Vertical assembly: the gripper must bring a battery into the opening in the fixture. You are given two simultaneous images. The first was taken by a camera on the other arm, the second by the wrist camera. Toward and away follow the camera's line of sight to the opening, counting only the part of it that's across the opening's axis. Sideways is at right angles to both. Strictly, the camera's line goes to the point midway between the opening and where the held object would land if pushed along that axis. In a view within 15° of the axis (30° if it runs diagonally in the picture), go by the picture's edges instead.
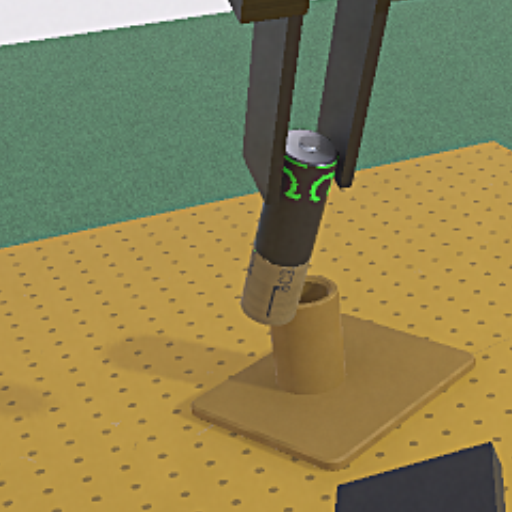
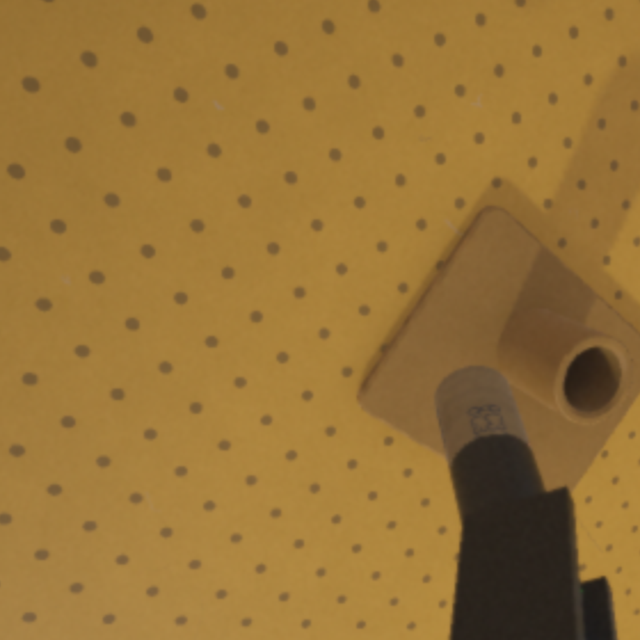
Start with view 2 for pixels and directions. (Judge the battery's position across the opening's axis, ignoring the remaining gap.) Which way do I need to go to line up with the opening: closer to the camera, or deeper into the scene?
Deeper into the scene.
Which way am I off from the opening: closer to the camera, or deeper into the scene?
Closer to the camera.
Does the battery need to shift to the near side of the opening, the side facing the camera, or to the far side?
far
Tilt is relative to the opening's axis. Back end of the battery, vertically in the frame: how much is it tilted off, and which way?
23°, down
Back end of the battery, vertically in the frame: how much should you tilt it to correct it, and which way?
23°, up
